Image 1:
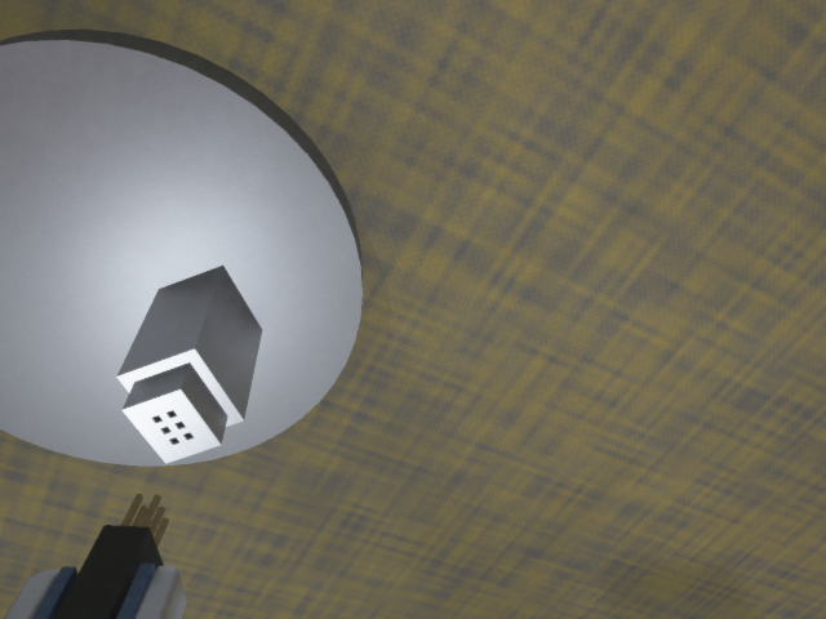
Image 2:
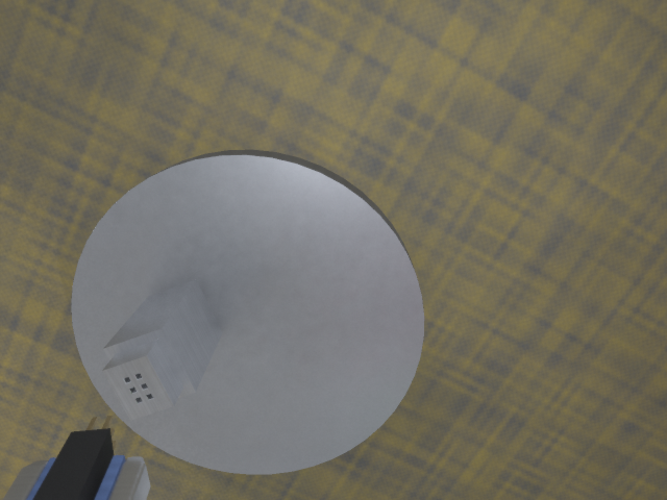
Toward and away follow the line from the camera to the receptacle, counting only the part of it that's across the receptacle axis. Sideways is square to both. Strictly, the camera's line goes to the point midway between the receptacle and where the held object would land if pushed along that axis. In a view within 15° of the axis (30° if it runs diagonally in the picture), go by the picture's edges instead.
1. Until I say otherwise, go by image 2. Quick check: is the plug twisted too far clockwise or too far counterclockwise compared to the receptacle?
clockwise

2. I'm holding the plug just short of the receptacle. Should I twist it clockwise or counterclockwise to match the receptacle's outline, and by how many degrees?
Counterclockwise, 20 degrees.

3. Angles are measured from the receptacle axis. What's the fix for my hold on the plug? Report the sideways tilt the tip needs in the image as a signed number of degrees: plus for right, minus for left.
5°

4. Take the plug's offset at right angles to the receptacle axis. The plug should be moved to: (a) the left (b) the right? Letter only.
b

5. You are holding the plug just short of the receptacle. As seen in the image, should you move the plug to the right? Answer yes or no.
Yes

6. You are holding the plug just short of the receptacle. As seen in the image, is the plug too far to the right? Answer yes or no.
No

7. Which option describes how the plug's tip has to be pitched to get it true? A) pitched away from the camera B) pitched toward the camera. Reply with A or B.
B

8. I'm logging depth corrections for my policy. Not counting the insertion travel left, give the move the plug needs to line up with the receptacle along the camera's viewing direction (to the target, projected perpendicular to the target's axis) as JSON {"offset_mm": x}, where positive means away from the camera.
{"offset_mm": 0.7}
